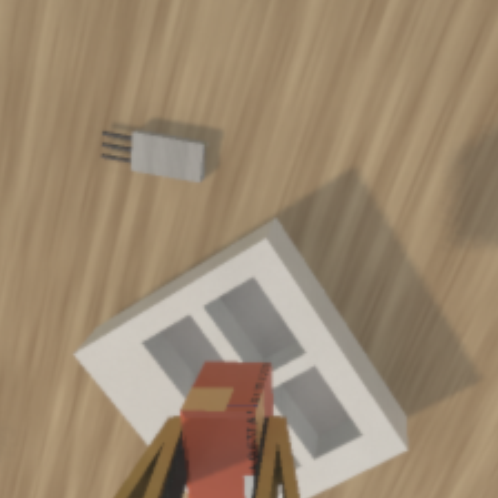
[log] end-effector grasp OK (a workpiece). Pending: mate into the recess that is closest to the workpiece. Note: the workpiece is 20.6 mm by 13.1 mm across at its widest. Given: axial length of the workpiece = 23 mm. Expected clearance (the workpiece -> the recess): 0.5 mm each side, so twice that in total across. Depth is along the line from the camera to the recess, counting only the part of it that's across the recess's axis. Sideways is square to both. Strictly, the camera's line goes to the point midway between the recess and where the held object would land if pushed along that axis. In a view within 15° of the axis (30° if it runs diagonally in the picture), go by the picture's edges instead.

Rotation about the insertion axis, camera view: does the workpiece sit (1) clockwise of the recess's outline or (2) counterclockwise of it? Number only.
1
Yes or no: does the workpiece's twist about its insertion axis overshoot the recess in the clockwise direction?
Yes
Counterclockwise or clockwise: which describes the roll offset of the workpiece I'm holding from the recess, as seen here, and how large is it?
Clockwise, 32°.
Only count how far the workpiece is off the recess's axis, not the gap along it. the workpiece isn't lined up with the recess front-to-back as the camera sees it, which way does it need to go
forward, toward the camera
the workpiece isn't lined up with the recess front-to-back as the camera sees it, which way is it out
back, away from the camera
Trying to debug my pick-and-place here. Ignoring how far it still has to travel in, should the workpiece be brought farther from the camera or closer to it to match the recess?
Closer
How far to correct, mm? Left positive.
3.2 mm
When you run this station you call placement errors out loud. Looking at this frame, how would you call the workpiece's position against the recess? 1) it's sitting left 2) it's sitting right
2
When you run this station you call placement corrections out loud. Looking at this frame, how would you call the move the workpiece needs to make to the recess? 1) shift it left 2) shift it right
1
